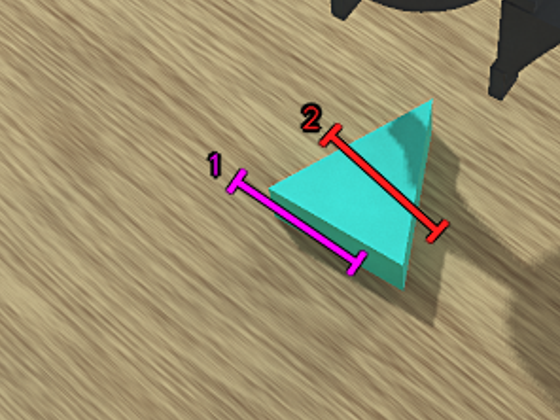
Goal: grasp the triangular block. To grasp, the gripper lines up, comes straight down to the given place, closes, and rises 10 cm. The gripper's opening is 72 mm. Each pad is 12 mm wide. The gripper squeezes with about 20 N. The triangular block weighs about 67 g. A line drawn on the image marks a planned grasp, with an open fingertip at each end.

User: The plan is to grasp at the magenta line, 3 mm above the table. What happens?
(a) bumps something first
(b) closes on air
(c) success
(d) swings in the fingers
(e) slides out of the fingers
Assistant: a
